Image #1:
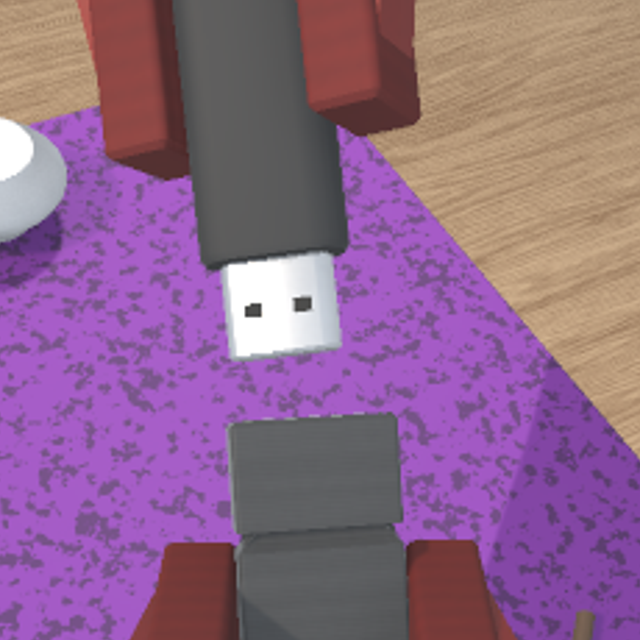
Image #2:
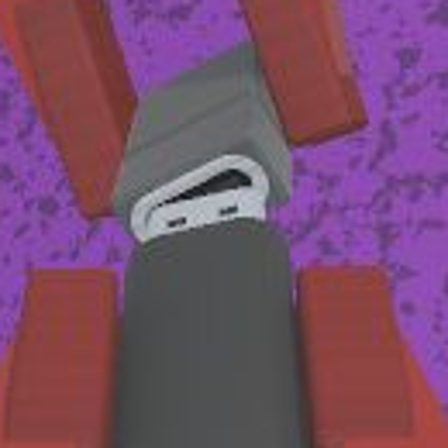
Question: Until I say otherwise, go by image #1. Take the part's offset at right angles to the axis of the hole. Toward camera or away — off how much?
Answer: 1.2 mm toward the camera.
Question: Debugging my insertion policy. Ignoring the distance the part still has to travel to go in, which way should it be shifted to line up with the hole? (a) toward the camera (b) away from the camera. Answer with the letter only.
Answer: b
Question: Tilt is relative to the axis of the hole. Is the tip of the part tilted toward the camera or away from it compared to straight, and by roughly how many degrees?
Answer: Toward the camera, 4°
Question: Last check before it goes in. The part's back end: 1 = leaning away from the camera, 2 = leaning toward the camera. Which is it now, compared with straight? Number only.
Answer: 1
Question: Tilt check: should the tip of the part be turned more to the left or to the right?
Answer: left
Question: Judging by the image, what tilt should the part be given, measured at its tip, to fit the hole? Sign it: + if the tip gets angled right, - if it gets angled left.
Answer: -3°
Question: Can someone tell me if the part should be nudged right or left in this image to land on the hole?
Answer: It should be nudged right.
